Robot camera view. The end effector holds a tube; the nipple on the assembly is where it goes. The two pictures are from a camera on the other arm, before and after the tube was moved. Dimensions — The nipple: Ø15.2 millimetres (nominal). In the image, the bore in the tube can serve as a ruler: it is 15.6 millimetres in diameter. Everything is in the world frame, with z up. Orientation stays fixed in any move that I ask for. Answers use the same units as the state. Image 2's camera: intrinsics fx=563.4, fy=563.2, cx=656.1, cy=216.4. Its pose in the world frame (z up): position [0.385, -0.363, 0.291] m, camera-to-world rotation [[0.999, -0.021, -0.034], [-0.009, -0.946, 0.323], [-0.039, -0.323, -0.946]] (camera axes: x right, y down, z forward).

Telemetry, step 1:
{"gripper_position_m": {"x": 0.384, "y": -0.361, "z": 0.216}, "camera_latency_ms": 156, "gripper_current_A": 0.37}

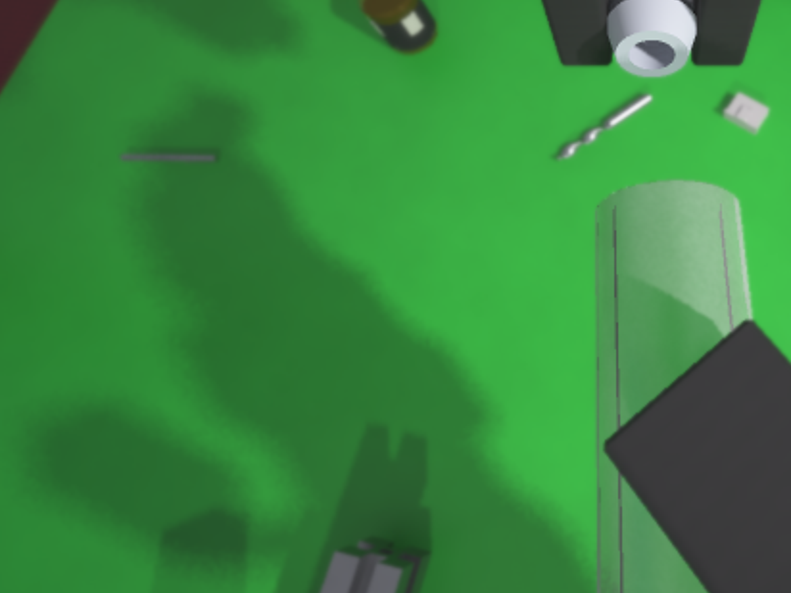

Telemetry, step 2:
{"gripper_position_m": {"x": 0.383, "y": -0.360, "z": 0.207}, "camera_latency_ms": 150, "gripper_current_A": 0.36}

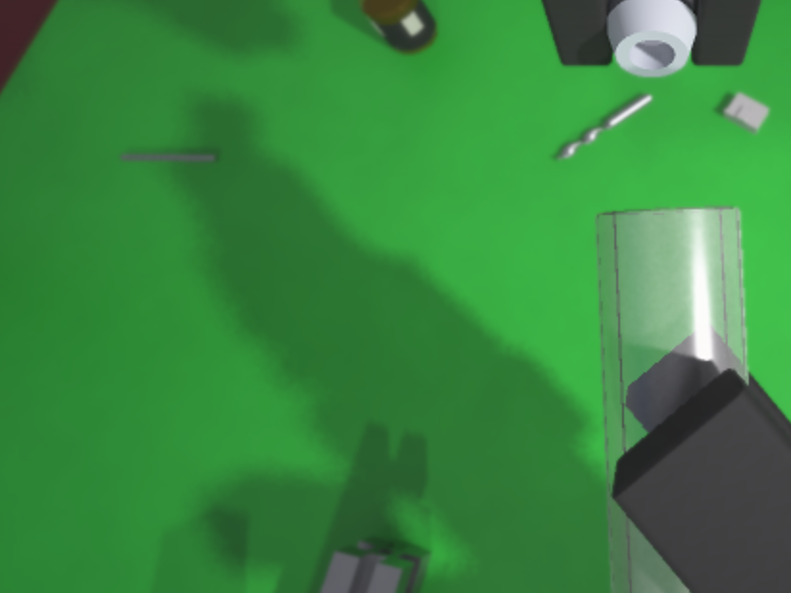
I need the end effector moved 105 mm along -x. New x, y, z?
{"x": 0.278, "y": -0.360, "z": 0.207}
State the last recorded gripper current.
0.36 A
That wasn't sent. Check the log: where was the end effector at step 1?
{"x": 0.384, "y": -0.361, "z": 0.216}
